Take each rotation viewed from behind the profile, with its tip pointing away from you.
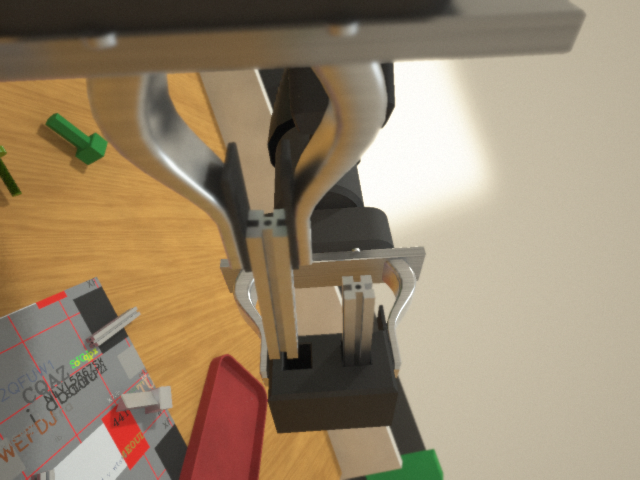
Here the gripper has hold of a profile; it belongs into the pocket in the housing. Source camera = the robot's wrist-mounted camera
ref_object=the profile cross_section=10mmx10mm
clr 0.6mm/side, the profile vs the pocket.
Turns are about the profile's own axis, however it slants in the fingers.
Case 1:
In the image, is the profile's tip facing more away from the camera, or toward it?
away
